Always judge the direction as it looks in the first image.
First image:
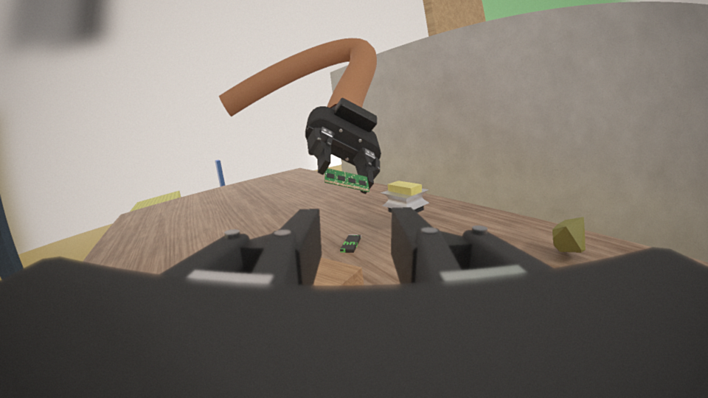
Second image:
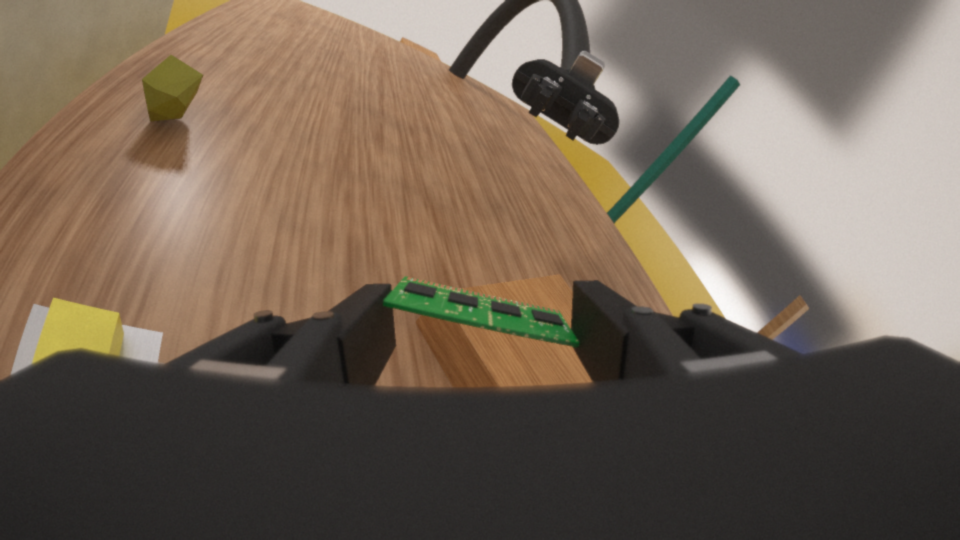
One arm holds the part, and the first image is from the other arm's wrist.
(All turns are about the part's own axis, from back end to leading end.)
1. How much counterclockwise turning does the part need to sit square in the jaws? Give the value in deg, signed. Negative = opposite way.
-14

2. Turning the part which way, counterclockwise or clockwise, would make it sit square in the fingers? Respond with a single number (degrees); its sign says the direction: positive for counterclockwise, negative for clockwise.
-14

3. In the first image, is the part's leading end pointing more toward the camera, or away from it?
toward
